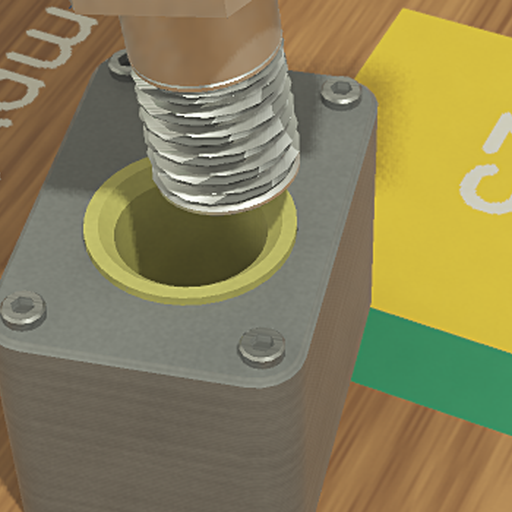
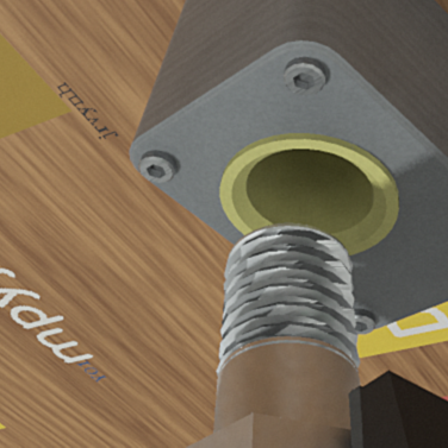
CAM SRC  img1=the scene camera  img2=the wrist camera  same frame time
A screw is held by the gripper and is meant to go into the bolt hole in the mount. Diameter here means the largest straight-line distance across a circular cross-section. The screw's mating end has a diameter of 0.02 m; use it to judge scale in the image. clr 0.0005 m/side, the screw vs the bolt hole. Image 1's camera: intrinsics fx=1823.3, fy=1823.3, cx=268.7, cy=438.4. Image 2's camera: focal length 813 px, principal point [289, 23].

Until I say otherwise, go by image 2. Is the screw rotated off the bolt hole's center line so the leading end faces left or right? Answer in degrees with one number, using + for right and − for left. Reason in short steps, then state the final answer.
Leading end at [288, 262]
20 mm back along its center line: [288, 380]
If it were straight, that would be at [271, 383]
The difference has a component of 16.4 px right
At about 7.31 px/mm, that's 16.4 / 7.31 = 2.2 mm
Its tail end leans asin(2.2 / 20) = 6° that way, so its leading end points left
So: -6

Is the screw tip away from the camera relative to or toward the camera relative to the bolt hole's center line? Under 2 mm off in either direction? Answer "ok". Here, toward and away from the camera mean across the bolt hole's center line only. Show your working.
Image 2: leading end at [288, 262], bolt hole at [308, 203]
Image 1: leading end at [228, 170], bolt hole at [190, 221]
Let g be the gap along the axis, d the offset away from image 2's camera, and s the offset to the right in image 2
s ≈ -1.8 mm
In image 2 it looks 9.4 mm out along the axis: 0.77 g + 0.64 d + 0.01 s = 9.4
In image 1 it looks 5.5 mm across the axis (right is positive): 0.9 d - 0.43 s = 5.5
Solving: g = 7.9 mm, d = 5.3 mm
So: Away

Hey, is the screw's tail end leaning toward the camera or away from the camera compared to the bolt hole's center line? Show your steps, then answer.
Leading end at [288, 262]
20 mm back along its center line: [288, 380]
If it were straight, that would be at [271, 383]
The difference has a component of 4.6 px toward the camera
At about 3.8 px/mm, that's 4.6 / 3.8 = 1.2 mm
Its tail end leans asin(1.2 / 20) = 3° that way, so its leading end points away from the camera
So: Toward
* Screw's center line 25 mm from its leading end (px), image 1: [198, 9]
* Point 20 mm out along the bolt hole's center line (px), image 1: [181, 105]
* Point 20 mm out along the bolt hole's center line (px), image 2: [294, 313]
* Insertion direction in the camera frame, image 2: [0.12, -0.60, 0.79]
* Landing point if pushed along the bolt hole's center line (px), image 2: [294, 222]
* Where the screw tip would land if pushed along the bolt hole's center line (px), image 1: [230, 214]

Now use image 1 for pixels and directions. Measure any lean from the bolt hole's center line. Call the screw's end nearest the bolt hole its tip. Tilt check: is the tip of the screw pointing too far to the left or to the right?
right

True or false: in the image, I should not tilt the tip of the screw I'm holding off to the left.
False

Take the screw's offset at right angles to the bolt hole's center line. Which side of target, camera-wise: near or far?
Far.

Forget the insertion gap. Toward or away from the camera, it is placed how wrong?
Too far away from the camera
